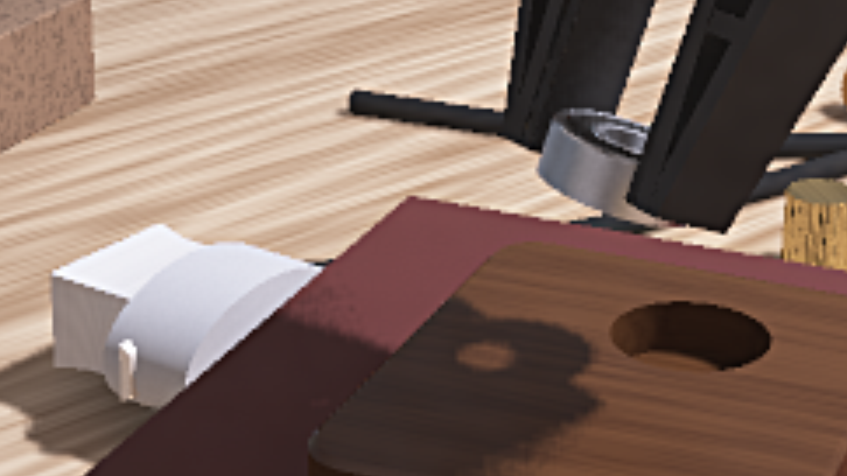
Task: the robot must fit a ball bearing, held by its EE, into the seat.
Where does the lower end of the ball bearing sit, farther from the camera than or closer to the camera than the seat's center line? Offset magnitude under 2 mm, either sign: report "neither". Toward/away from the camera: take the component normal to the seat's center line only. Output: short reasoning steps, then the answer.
Lower end at (615, 193), seat at (690, 335)
Gap along the axis ≈ 19.5 mm
Pushed straight in, it lands at (608, 343)
Its miss has a component of 12.5 px closer to the camera
Scale that way ≈ 3.59 px/mm
Offset = 12.5 / 3.59 = 3.5 mm
Answer: closer
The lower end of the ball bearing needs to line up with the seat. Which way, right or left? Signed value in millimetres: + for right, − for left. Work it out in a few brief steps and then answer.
Lower end at (615, 193), seat at (690, 335)
Gap along the axis ≈ 19.5 mm
Pushed straight in, it lands at (608, 343)
Its miss has a component of 81.8 px left
Scale that way ≈ 8.28 px/mm
Offset = 81.8 / 8.28 = 9.9 mm
Answer: 9.9
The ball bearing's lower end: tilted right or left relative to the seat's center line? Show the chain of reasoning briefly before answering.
Lower end at (615, 193)
10 mm back along its center line: (642, 114)
If it were straight, that would be at (620, 113)
The difference has a component of 22.7 px right
At about 8.68 px/mm, that's 22.7 / 8.68 = 2.6 mm
Its back end leans asin(2.6 / 10) = 15° that way, so its lower end points left
Answer: left
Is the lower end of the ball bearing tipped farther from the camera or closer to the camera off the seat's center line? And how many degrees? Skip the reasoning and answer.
closer, 7°
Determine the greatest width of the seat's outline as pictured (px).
161 px
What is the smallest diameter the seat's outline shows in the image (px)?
70 px
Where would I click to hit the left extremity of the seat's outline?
(609, 331)
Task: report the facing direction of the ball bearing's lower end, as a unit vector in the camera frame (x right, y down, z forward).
[-0.33, 0.91, 0.25]
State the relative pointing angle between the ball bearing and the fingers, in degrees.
8°
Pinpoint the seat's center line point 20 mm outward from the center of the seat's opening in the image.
(700, 183)
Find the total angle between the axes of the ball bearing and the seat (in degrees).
17°
